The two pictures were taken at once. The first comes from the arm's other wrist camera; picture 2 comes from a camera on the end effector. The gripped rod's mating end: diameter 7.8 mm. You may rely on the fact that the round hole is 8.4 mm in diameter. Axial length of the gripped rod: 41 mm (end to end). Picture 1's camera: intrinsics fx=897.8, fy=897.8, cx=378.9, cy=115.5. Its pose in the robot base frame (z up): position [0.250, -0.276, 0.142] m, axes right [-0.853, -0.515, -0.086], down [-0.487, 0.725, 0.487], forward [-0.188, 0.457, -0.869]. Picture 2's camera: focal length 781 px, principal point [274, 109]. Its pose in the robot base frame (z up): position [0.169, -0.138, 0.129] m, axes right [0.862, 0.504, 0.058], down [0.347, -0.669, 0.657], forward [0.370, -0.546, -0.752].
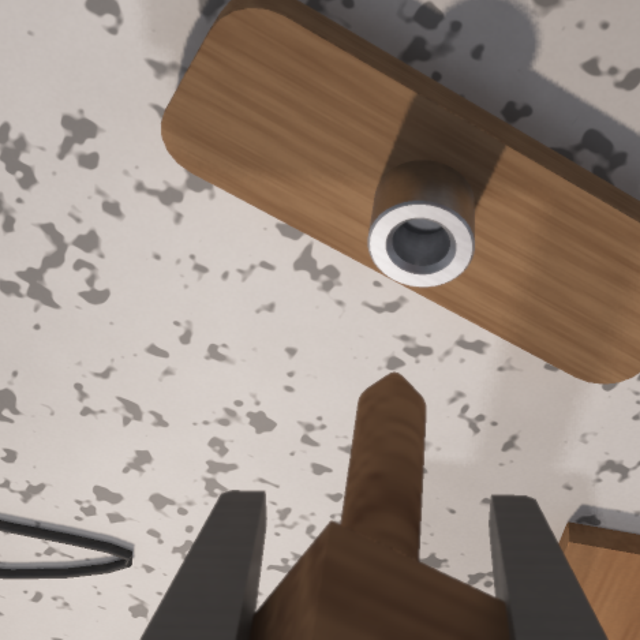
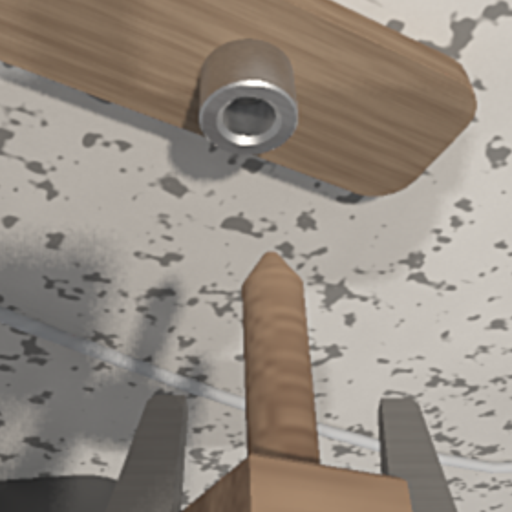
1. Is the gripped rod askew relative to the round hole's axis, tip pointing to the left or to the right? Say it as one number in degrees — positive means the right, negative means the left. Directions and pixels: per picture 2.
0
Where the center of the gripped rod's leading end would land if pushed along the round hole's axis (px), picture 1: [407, 243]
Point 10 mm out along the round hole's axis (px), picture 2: [251, 167]
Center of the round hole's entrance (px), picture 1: [420, 246]
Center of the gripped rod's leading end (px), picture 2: [270, 255]
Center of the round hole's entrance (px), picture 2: [249, 121]
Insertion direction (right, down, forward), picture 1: [0.09, -0.49, 0.87]
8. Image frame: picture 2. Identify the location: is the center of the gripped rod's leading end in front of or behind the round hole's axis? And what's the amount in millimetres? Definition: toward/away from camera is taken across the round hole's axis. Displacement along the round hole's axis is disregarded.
Behind, 0.4 mm
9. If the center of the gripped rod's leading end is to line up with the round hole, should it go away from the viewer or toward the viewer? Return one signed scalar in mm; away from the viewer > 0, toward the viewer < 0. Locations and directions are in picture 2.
-0.4
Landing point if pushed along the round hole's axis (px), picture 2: [261, 122]
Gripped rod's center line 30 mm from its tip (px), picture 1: [371, 617]
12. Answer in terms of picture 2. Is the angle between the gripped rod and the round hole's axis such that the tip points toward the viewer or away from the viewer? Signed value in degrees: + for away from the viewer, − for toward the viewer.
-3
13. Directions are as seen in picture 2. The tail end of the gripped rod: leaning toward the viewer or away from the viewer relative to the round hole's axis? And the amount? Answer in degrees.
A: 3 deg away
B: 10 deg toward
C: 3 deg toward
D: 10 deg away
A
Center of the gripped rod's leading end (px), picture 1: [394, 378]
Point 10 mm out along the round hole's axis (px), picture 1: [417, 292]
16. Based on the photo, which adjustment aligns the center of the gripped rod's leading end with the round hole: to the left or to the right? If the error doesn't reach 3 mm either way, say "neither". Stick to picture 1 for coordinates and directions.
neither
